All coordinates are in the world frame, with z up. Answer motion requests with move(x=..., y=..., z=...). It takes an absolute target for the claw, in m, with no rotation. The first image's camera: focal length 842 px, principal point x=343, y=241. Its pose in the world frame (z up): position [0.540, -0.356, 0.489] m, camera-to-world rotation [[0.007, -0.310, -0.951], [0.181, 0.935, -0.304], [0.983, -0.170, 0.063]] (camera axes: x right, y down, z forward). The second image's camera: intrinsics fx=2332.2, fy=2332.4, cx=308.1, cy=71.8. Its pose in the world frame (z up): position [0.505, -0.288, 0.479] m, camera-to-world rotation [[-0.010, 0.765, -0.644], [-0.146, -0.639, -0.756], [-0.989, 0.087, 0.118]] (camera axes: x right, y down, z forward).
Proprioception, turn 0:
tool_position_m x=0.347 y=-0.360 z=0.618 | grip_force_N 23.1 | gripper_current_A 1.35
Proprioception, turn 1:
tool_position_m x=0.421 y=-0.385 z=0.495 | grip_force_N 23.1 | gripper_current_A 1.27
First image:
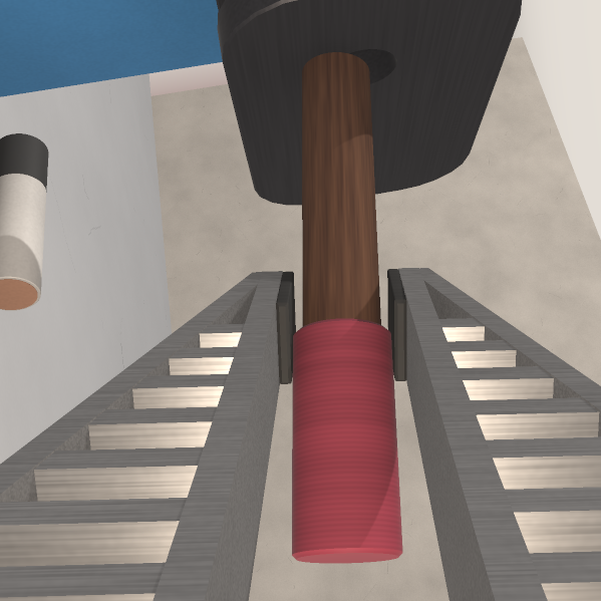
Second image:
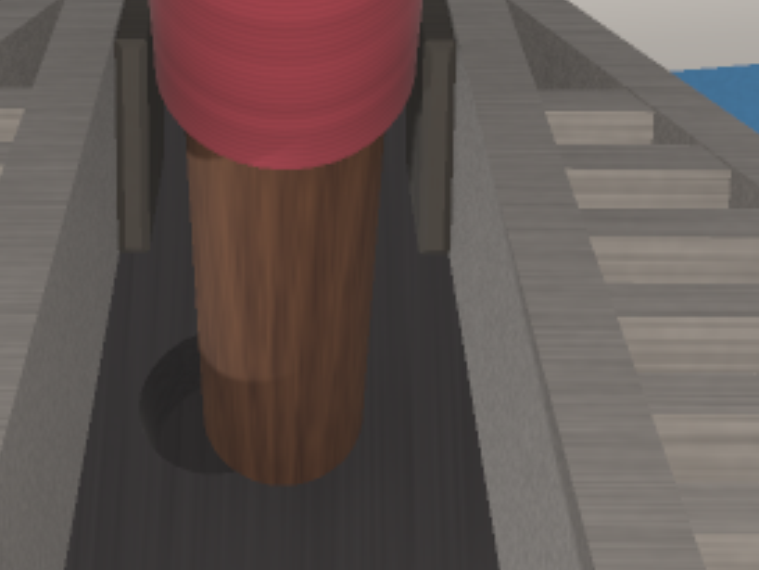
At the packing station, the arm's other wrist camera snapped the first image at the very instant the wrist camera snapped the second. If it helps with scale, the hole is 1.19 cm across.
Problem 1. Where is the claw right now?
x=0.421 y=-0.385 z=0.495
